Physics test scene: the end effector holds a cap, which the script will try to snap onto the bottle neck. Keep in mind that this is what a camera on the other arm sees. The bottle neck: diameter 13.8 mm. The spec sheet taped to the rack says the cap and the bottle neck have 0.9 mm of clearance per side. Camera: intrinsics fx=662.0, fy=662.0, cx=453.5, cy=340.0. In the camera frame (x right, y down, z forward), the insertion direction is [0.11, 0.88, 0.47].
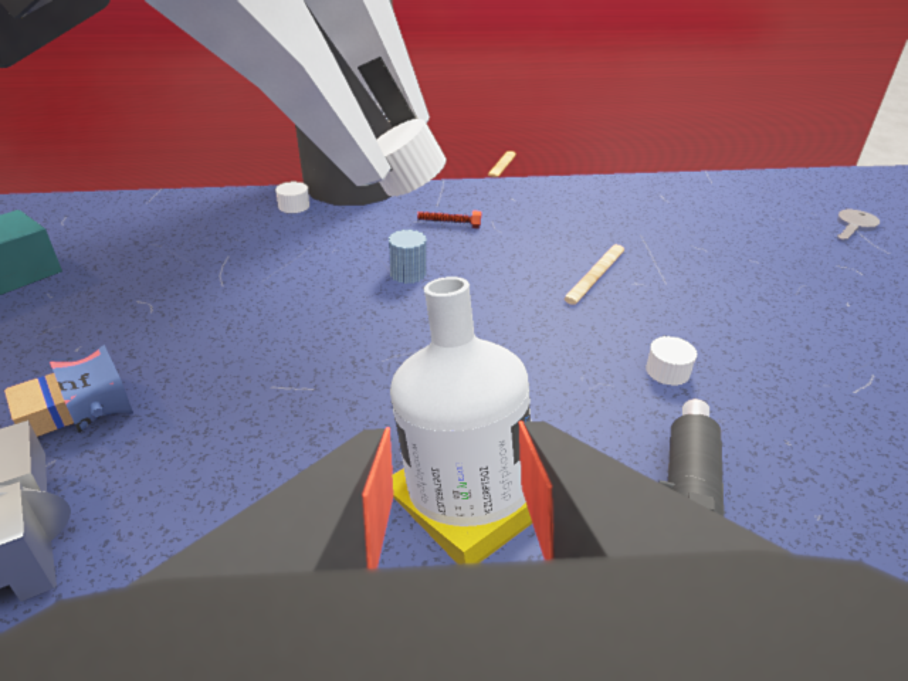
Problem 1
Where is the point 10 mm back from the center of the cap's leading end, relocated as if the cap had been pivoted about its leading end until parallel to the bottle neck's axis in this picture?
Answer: (410, 140)
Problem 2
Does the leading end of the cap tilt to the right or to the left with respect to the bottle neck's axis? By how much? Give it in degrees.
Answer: right, 22°
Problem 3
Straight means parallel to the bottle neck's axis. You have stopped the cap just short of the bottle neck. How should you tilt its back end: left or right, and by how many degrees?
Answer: Right, 22°
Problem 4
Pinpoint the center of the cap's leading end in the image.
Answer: (415, 175)
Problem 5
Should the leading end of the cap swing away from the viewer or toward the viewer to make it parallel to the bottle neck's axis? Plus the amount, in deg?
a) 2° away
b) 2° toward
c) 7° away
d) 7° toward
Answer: d
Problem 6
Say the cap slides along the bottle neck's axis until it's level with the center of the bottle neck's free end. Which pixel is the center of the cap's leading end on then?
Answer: (431, 285)
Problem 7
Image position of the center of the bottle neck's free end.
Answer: (446, 286)
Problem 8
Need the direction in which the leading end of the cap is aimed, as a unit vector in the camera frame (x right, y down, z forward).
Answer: [0.47, 0.70, 0.54]
